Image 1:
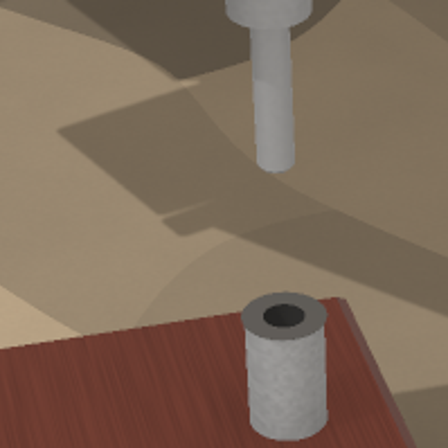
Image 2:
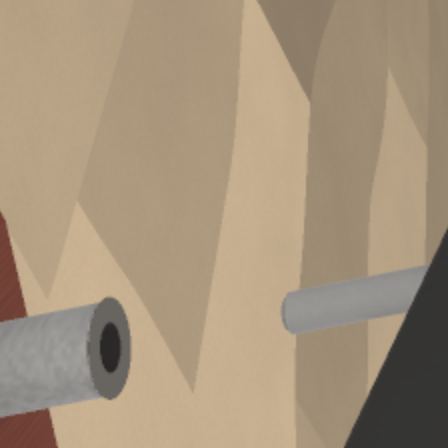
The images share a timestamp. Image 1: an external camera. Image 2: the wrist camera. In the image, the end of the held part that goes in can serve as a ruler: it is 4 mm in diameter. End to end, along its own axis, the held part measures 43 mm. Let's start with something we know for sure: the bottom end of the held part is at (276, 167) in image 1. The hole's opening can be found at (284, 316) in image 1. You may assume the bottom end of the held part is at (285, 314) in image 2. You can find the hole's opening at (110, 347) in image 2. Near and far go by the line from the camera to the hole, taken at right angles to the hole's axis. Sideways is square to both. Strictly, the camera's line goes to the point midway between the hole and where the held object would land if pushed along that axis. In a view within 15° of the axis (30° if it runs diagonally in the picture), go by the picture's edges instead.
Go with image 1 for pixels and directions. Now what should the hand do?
It's lined up and straight, so guide it straight in.
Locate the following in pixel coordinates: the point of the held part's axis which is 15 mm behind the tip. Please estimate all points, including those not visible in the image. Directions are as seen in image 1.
(270, 37)
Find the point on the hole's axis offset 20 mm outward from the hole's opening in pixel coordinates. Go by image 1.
(277, 157)
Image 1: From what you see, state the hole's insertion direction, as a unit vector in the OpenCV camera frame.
[-0.02, 0.77, 0.64]
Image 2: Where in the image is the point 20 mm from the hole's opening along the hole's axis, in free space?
(296, 310)
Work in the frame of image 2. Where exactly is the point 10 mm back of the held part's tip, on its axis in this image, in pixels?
(380, 295)
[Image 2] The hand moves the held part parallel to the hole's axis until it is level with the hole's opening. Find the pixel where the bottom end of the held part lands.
(110, 348)
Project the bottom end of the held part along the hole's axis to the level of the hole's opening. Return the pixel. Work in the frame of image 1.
(283, 315)
